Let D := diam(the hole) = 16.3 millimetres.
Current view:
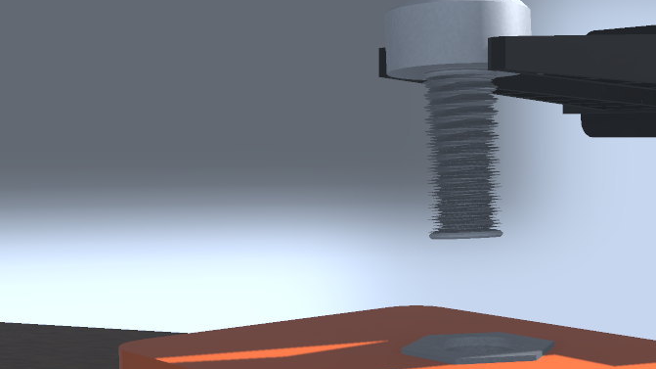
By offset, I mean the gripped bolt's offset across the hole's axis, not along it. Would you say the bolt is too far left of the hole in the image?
Yes
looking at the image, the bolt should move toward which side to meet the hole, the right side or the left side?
the right side
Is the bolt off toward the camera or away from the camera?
toward the camera
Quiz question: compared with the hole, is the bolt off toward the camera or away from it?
Toward it
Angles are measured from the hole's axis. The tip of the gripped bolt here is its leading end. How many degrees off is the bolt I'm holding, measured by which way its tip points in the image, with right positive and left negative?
2°
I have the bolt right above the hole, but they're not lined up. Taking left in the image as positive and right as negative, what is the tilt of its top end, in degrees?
2°
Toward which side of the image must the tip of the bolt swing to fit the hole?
Left
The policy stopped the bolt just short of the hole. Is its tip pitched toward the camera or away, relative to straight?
Its tip is pitched toward the camera.
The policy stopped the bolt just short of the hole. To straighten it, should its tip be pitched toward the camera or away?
Its tip should be pitched away from the camera.
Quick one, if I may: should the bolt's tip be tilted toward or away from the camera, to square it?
Away
